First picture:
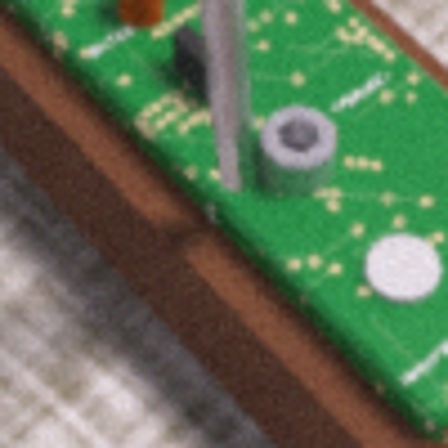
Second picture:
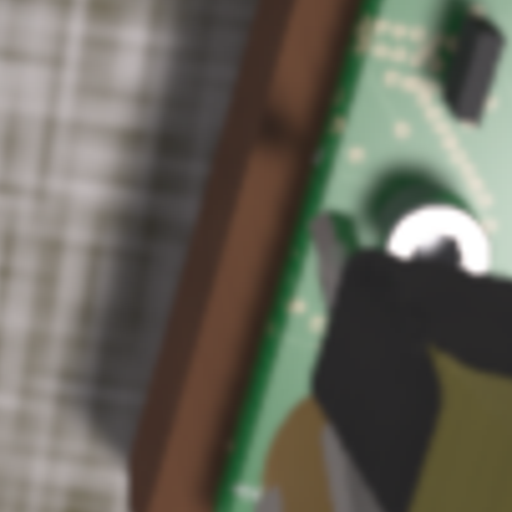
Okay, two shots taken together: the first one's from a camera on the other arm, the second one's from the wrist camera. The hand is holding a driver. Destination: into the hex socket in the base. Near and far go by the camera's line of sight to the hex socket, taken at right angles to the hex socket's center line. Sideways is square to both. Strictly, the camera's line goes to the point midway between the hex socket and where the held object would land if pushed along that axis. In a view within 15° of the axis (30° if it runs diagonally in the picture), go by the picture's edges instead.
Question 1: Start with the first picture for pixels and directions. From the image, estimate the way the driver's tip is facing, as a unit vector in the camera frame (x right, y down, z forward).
[0.05, 0.52, 0.85]
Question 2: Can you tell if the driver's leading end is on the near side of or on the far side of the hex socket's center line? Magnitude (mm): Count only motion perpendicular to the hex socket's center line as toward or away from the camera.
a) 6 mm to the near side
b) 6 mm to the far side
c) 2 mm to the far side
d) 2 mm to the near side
a
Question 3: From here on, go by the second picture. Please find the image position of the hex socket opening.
(438, 254)
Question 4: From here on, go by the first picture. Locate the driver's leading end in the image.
(237, 177)
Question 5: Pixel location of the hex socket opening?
(298, 134)
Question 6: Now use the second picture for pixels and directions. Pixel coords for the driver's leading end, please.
(333, 230)
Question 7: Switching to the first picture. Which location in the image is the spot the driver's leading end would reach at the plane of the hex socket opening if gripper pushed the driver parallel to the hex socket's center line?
(237, 178)
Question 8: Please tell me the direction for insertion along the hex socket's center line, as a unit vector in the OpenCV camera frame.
[0.00, 0.53, 0.85]
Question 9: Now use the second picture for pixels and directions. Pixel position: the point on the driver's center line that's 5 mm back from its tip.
(338, 248)
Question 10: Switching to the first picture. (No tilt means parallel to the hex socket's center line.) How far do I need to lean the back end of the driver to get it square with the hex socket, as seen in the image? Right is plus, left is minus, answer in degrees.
3°
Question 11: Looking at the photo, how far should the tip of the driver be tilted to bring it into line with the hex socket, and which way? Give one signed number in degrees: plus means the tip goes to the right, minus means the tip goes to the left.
-3°
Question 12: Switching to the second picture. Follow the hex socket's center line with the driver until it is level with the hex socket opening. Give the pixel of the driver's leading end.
(333, 229)
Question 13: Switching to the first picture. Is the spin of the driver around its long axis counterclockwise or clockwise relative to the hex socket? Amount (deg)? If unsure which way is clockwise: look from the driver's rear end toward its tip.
0°
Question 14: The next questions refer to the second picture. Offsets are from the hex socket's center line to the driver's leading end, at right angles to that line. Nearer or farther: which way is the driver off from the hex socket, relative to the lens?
Nearer
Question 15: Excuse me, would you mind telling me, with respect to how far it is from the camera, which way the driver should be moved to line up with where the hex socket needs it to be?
Farther from the camera
